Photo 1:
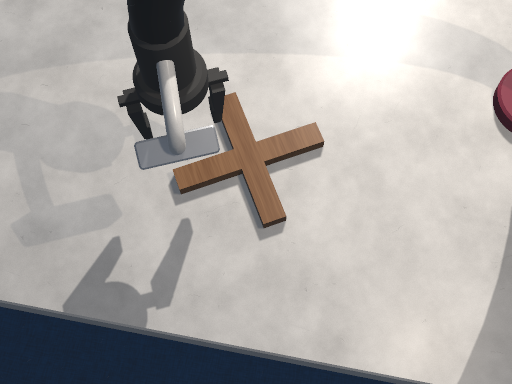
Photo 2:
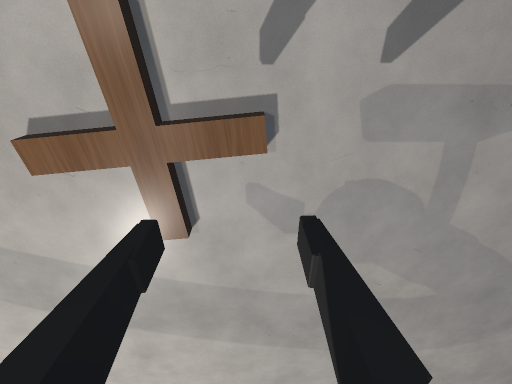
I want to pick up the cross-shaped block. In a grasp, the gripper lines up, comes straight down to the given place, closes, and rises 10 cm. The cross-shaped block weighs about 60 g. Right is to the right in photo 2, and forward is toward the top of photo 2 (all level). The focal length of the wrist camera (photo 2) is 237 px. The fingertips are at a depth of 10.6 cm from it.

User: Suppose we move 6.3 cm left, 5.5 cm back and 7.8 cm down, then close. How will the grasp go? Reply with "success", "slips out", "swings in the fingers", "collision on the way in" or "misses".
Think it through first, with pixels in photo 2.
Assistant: Open fingertips: (127, 227) and (200, 225)
Their height above the table: 0.5 cm
Way in: clear.
The fingers overlap it by 0.8 cm from their tips.
Width at the pads: 2.5 cm
Once gripped, the pads press on it head-on.
Weight: about 60 g
Center of mass: (146, 144), 7.2 cm horizontally from the middle of where it's gripped
The pads can hold that.
Answer: success
